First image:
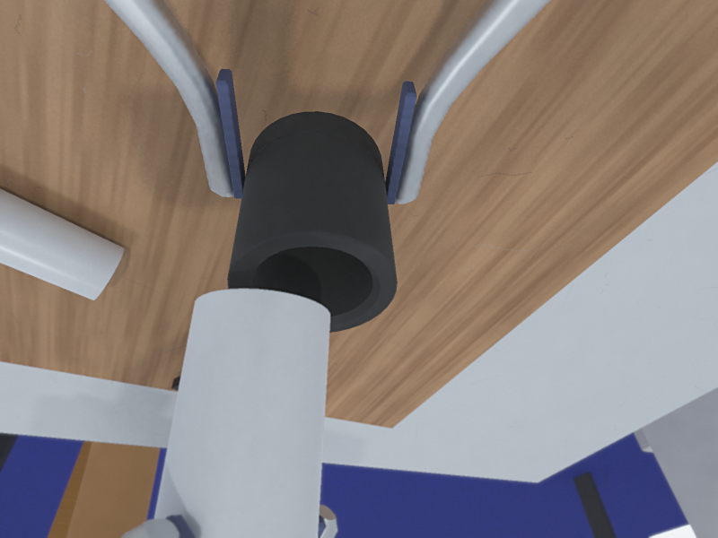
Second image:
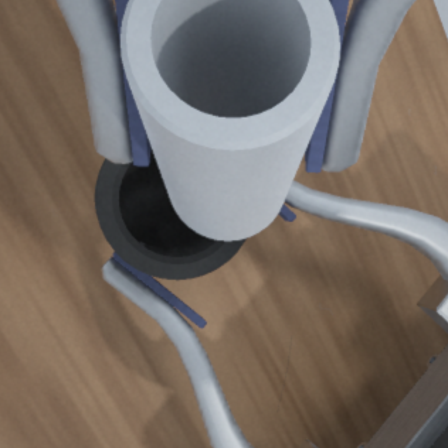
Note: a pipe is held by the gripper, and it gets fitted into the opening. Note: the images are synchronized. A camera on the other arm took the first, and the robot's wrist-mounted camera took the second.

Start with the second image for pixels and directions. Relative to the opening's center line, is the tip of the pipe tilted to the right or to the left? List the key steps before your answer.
Tip at x=227, y=182
50 mm back along its center line: x=230, y=85
If it were straight, that would be at x=302, y=175
The difference has a component of 68.4 px to the left
At about 7.98 px/mm, that's 68.4 / 7.98 = 8.6 mm
Its tail end leans asin(8.6 / 50) = 10° that way, so its tip points to the right
Final answer: right
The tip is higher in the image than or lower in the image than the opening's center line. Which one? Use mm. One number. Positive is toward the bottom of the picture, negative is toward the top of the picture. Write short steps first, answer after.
Tip at x=227, y=182, opening at x=178, y=200
Gap along the axis ≈ 7.8 mm
Pushed straight in, it lands at x=220, y=182
Its miss has a component of 17.8 px toward the top of the picture
Scale that way ≈ 5.02 px/mm
Offset = 17.8 / 5.02 = 3.5 mm
Final answer: -3.5
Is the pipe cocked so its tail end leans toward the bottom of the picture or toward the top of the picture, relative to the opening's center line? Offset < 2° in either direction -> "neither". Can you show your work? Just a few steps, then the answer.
Tip at x=227, y=182
50 mm back along its center line: x=230, y=85
If it were straight, that would be at x=302, y=175
The difference has a component of 89.6 px toward the top of the picture
At about 8.37 px/mm, that's 89.6 / 8.37 = 10.7 mm
Its tail end leans asin(10.7 / 50) = 12° that way, so its tip points toward the bottom of the picture
Final answer: up
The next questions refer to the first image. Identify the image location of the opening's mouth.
x=313, y=291
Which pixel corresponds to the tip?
x=264, y=312
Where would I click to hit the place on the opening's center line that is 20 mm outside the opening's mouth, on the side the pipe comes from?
x=311, y=390
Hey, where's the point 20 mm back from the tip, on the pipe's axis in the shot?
x=249, y=436
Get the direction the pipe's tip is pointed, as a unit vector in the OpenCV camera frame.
[0.03, -0.92, 0.40]
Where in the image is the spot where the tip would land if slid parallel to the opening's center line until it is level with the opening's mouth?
x=268, y=277
